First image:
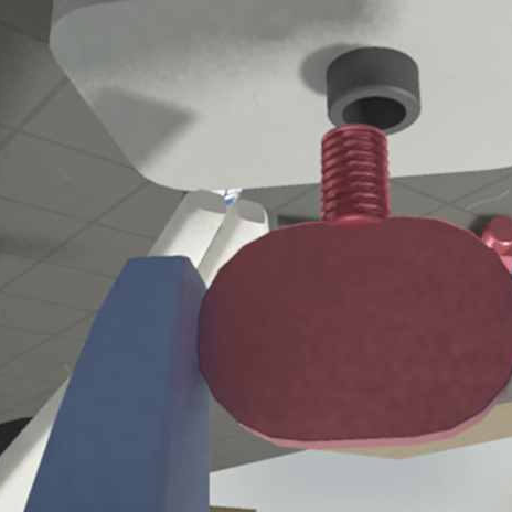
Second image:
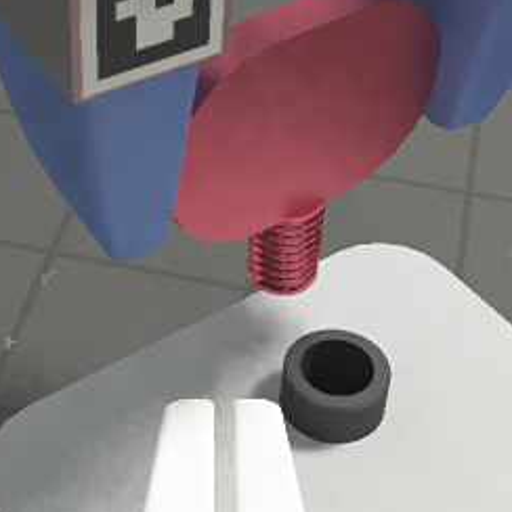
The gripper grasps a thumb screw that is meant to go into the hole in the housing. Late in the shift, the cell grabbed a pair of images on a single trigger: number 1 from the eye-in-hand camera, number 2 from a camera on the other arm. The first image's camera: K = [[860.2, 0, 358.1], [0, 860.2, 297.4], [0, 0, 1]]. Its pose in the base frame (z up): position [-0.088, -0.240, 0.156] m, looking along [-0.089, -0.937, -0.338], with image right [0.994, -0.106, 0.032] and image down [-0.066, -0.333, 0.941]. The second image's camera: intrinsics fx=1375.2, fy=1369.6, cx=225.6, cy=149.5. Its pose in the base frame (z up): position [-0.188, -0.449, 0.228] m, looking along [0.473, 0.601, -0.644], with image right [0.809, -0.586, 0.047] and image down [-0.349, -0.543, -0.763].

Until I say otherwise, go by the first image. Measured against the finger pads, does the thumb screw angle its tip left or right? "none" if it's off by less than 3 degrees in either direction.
none
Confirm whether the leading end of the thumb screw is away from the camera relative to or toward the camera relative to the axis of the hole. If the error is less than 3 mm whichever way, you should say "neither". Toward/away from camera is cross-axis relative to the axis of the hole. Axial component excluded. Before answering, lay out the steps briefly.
The first image: tip at [354, 140], hole at [374, 114]
The second image: tip at [281, 272], hole at [337, 367]
Let g be the gap along the axis, d the offset away from the first image's camera, and s the offset to the right in the first image
s ≈ -3.2 mm
In the first image it looks 3.5 mm out along the axis: 0.85 g + 0.53 d + 0.01 s = 3.5
In the second image it looks 11.7 mm out along the axis: 0.66 g - 0.56 d + 0.5 s = 11.7
Solving: g = 10.9 mm, d = -10.9 mm
=> Toward
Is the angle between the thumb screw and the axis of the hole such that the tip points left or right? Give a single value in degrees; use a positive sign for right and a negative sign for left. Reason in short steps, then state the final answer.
Tip at [354, 140]
30 mm back along its center line: [359, 340]
If it were straight, that would be at [360, 340]
The difference has a component of 1.6 px left
At about 7.58 px/mm, that's 1.6 / 7.58 = 0.2 mm
Its back end leans asin(0.2 / 30) = 0° that way
=> 0
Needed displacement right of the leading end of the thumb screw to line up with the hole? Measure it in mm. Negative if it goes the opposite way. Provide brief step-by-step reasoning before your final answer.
Tip at [354, 140], hole at [374, 114]
Gap along the axis ≈ 10.8 mm
Pushed straight in, it lands at [351, 75]
Its miss has a component of 20.8 px left
Scale that way ≈ 6.5 px/mm
Offset = 20.8 / 6.5 = 3.2 mm
=> +3.2
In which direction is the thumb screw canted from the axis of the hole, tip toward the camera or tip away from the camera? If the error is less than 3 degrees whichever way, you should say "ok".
ok
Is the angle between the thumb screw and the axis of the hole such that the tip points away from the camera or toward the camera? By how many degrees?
0 degrees
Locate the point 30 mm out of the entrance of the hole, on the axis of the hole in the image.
[381, 290]
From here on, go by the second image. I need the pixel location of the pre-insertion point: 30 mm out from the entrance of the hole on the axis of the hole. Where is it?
[361, 209]
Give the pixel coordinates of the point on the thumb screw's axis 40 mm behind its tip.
[304, 37]
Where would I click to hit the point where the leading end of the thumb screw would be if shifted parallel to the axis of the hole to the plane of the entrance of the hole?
[276, 325]
